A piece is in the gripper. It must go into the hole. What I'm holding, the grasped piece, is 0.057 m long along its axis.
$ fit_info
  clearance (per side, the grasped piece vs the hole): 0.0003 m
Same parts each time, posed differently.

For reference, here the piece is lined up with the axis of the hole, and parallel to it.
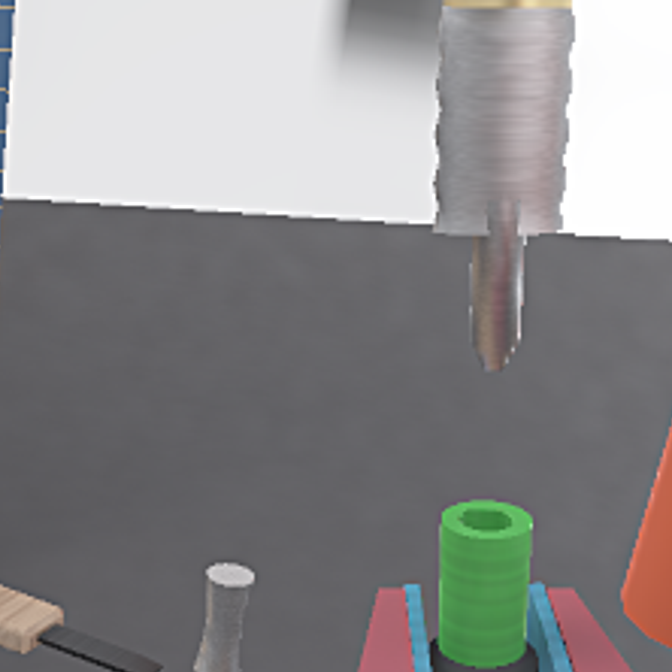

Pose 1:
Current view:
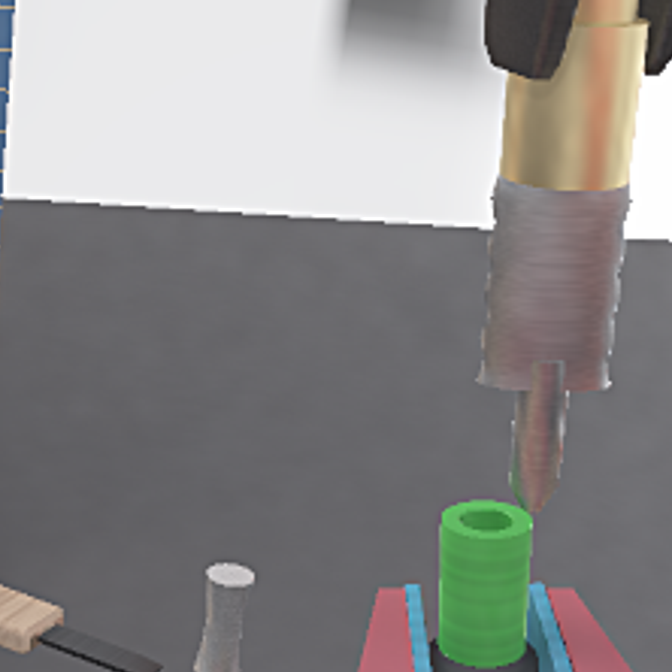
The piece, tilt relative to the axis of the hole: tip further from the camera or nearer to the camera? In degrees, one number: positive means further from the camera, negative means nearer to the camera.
4

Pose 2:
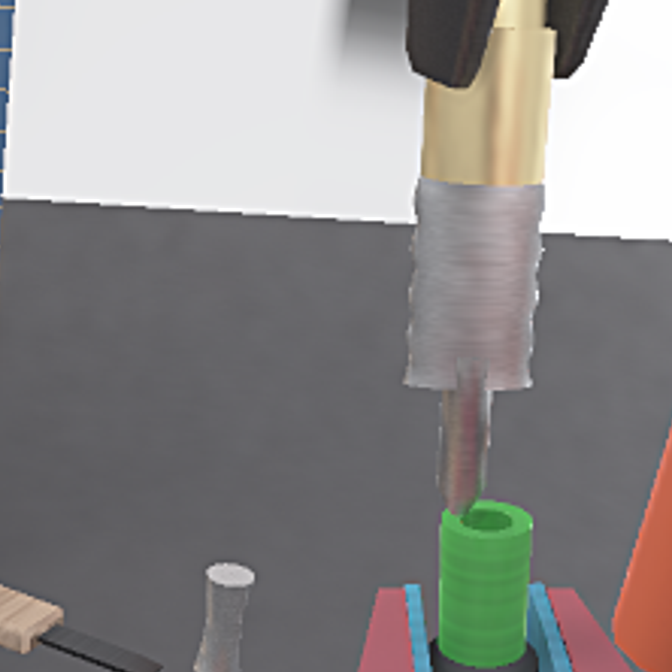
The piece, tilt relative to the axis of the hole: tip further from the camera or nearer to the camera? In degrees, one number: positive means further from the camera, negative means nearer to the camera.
-2

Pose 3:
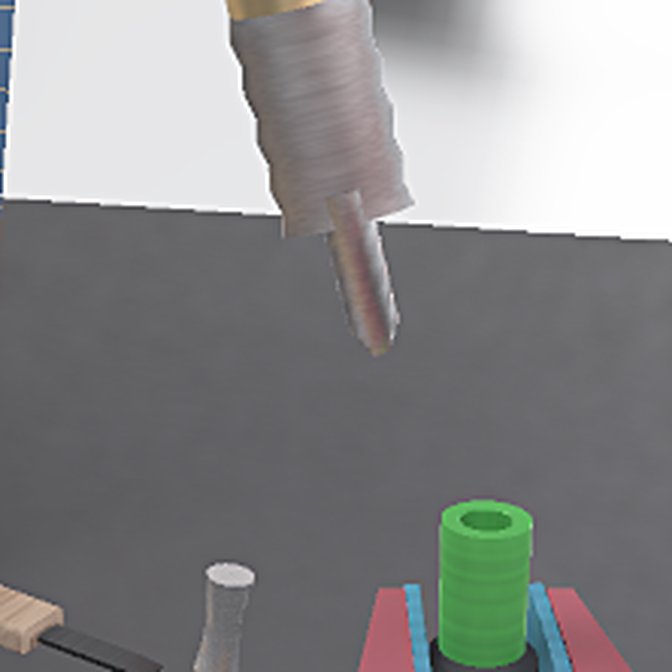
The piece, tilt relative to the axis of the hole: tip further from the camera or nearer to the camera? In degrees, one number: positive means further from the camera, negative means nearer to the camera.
8

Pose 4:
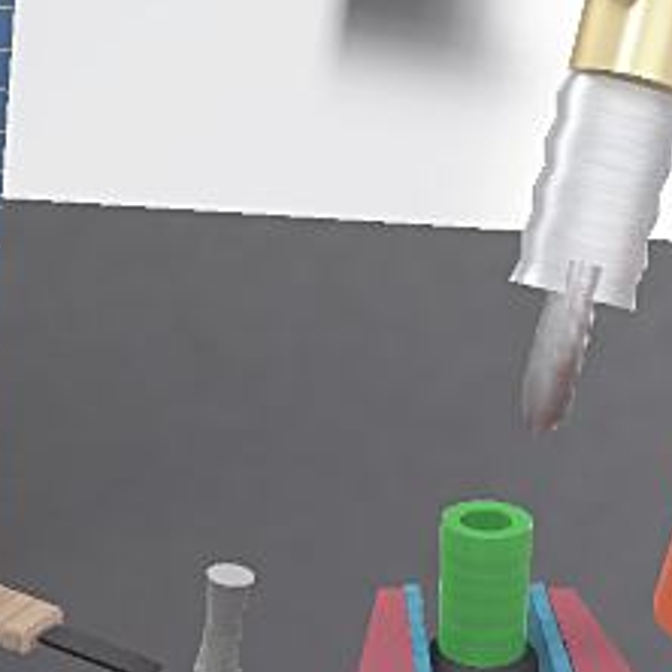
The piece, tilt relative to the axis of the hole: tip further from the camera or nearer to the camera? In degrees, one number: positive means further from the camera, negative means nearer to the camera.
-15

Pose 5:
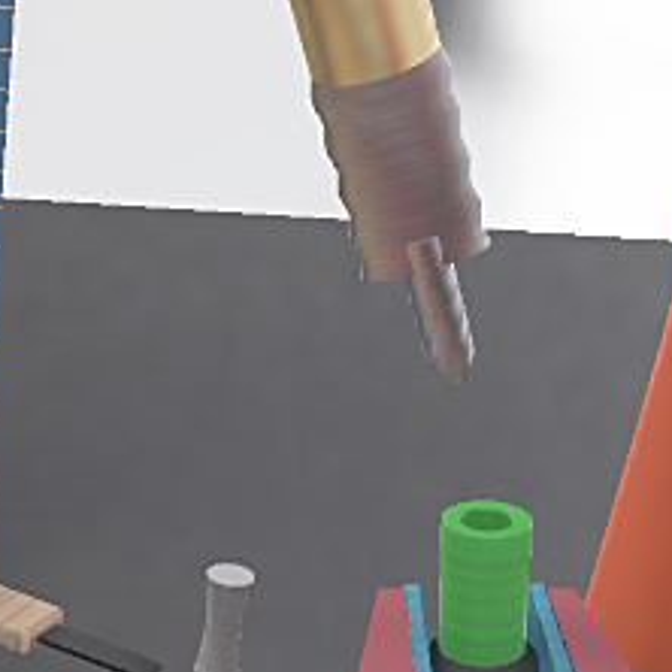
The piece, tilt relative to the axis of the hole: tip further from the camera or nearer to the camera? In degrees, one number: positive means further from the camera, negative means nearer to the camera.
15

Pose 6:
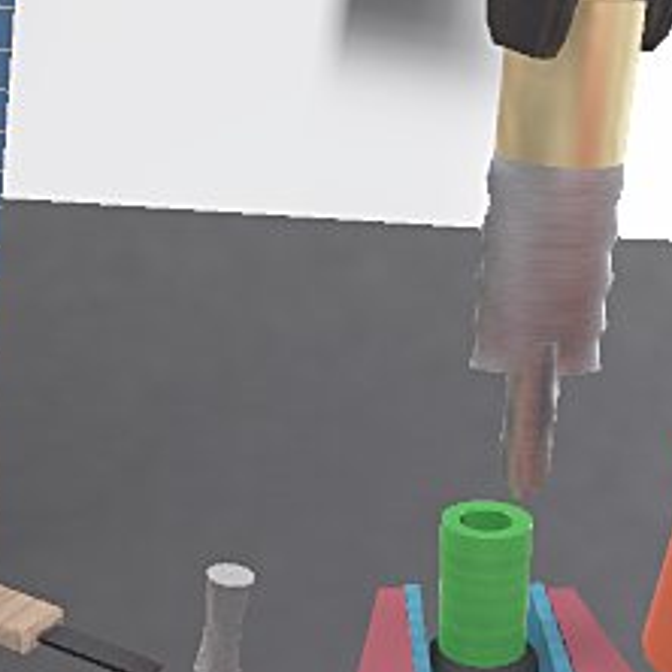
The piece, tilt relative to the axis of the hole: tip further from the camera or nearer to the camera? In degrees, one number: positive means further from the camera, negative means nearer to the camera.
3

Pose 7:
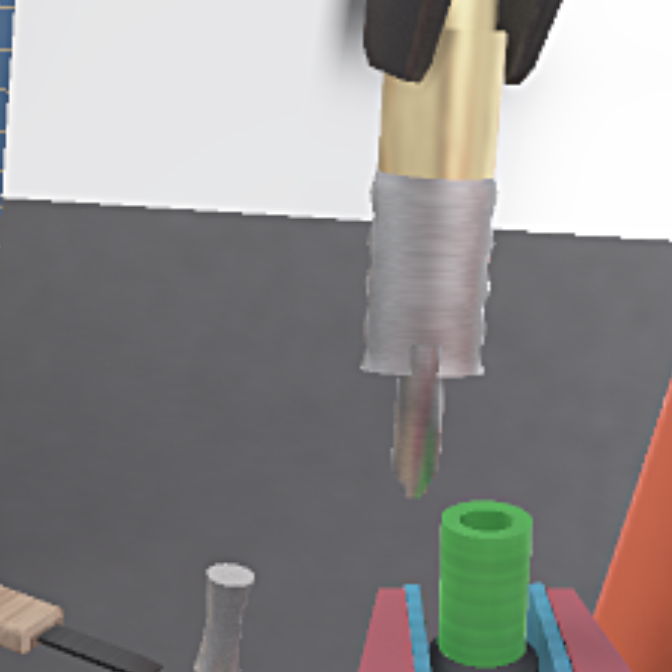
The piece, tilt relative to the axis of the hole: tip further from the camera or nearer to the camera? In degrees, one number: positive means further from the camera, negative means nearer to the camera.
-3
